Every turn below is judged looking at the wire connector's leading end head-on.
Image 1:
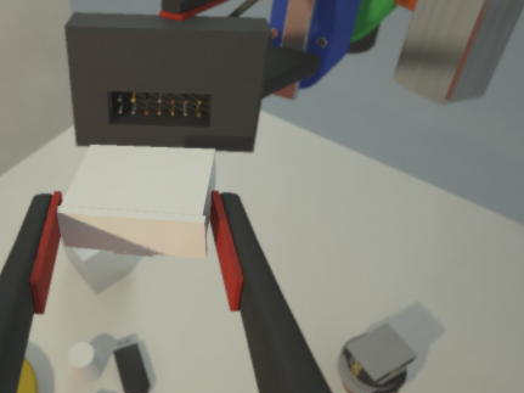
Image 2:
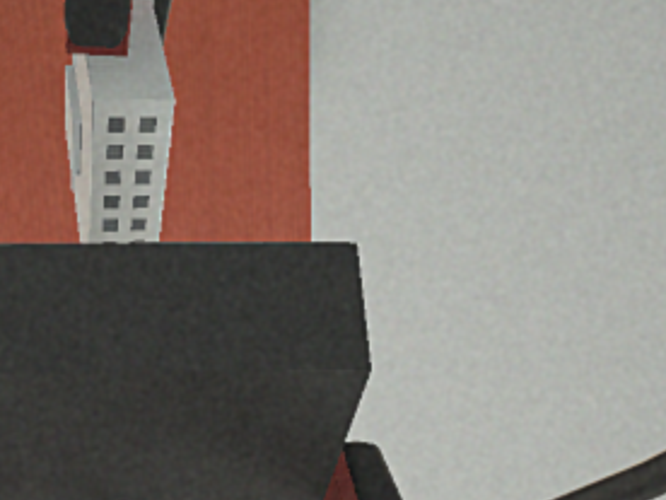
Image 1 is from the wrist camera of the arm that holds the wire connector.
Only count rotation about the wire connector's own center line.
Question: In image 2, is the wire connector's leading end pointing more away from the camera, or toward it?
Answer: toward
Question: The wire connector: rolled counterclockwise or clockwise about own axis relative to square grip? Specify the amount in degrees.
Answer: clockwise, 7°
